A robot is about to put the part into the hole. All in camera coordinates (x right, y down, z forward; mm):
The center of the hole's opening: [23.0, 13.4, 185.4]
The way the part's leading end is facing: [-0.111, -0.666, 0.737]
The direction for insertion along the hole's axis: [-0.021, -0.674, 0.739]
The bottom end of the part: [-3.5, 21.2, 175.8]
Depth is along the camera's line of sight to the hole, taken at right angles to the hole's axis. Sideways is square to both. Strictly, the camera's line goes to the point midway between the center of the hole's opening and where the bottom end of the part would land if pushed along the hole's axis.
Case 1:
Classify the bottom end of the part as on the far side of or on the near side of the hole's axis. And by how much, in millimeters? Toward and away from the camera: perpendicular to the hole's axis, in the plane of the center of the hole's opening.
Near side, 3 mm
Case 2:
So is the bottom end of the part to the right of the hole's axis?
No
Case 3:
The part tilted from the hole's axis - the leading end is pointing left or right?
Left
